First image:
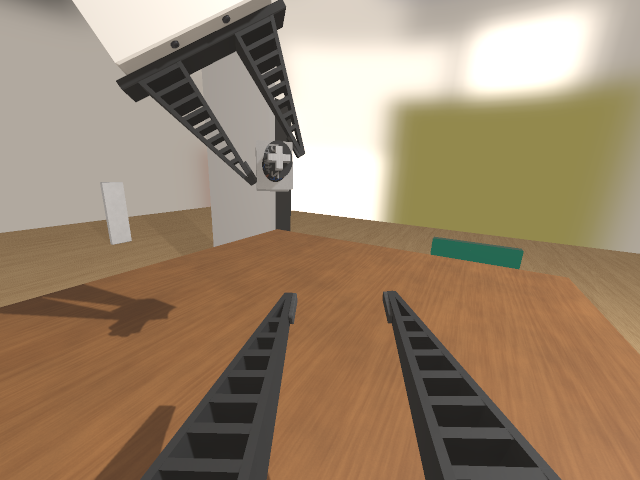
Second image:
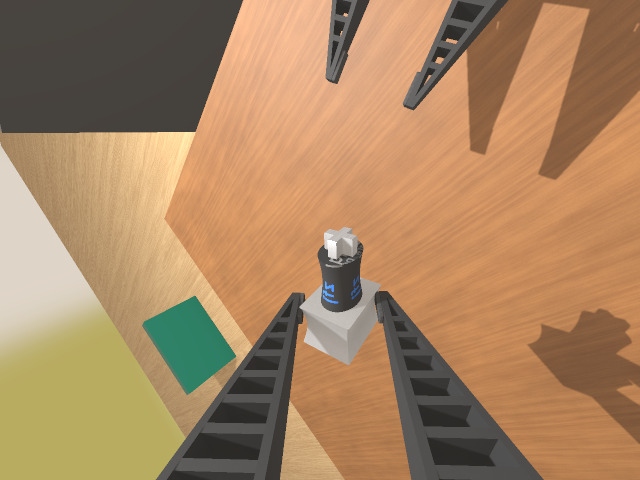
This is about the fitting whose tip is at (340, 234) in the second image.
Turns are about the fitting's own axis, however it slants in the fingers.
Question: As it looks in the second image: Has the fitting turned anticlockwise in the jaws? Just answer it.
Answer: no

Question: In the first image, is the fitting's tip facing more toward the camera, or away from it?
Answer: toward
